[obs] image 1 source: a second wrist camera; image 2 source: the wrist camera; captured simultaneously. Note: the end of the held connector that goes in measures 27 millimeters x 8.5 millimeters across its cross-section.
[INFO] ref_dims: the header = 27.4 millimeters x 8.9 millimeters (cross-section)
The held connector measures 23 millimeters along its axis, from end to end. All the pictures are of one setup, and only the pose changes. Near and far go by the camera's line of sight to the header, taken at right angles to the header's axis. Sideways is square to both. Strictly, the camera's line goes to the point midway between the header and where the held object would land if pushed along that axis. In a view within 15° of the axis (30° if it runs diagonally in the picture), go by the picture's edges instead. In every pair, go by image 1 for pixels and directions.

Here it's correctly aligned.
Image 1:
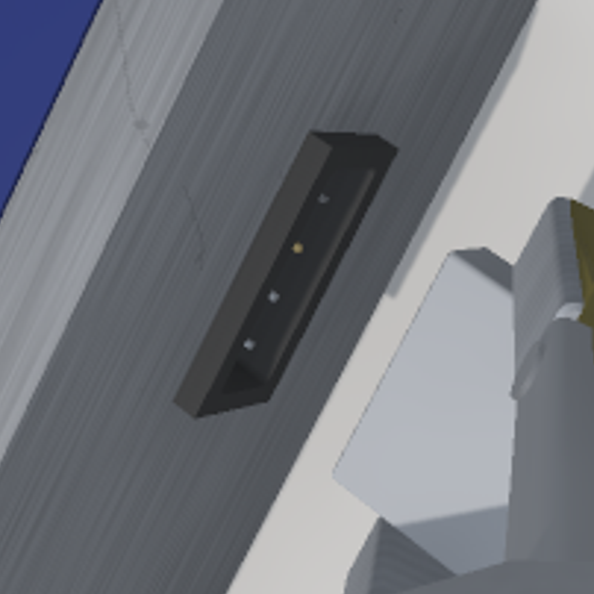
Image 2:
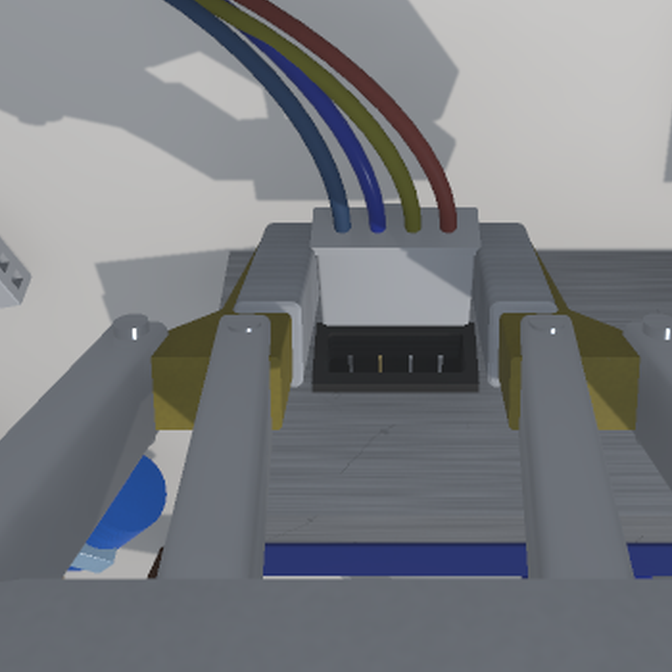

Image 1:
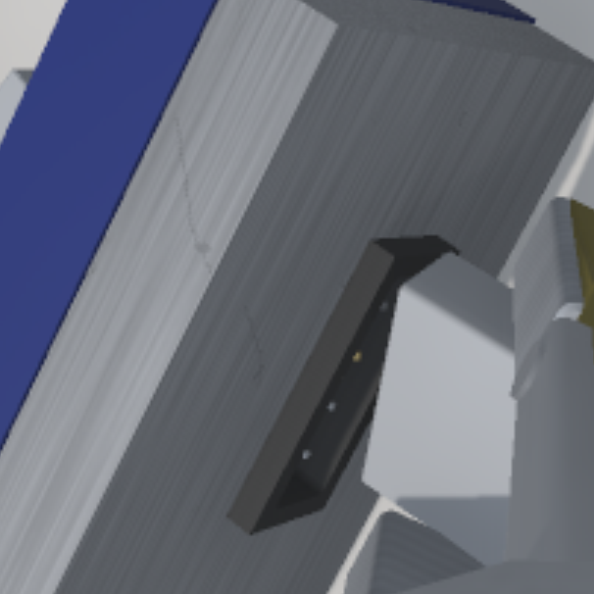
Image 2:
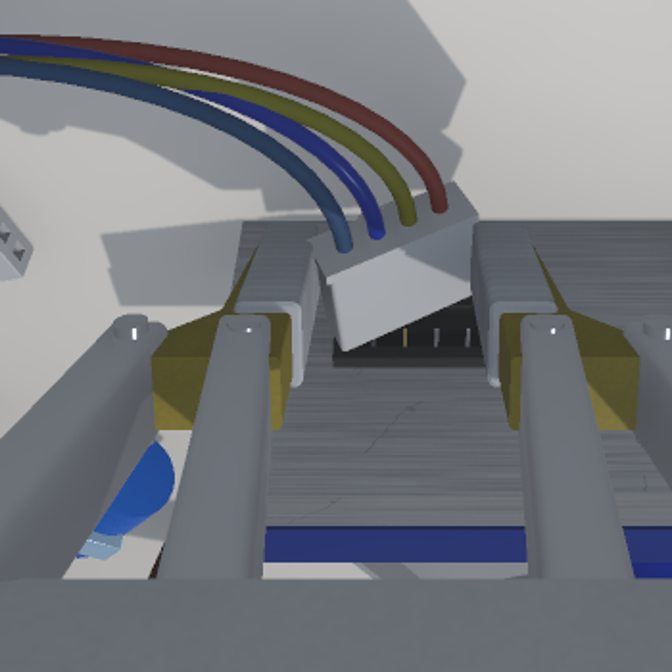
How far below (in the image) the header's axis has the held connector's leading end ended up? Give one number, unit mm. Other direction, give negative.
-4.5

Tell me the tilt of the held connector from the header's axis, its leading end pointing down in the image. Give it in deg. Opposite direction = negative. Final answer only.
3

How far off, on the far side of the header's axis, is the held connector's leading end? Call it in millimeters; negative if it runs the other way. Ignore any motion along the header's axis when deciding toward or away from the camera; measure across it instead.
0.9

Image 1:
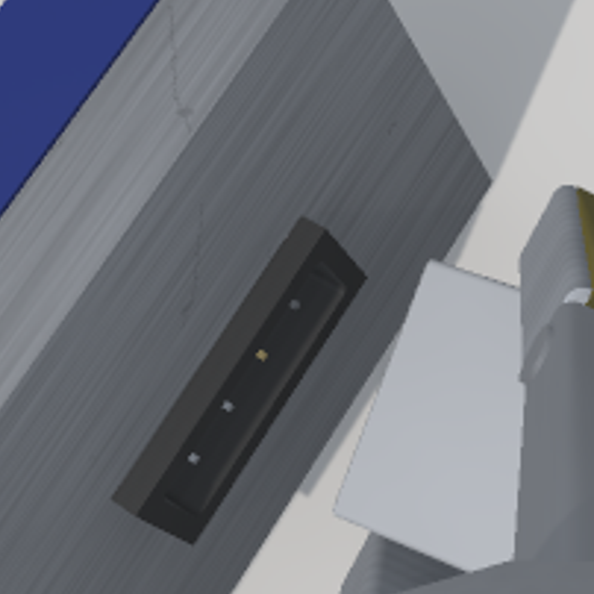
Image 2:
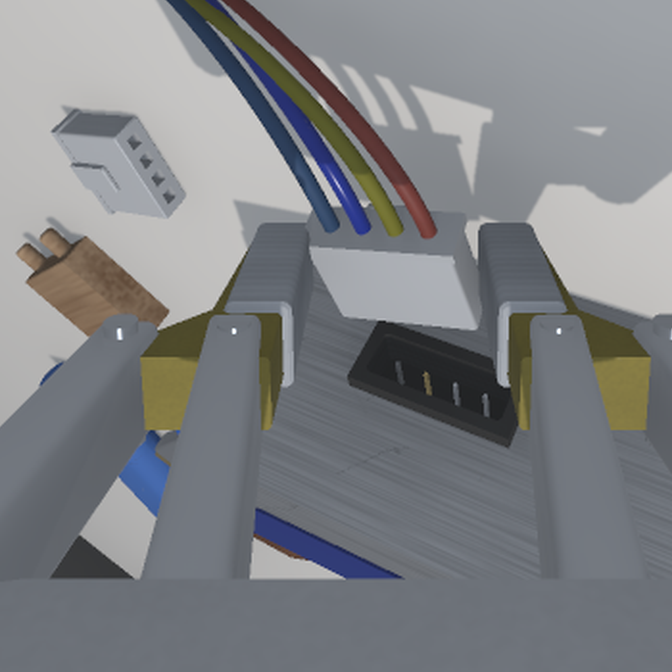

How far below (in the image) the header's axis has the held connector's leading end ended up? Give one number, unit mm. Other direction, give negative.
-6.8

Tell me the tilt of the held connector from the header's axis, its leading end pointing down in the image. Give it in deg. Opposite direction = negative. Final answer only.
8

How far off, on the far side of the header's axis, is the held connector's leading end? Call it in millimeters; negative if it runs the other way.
6.9
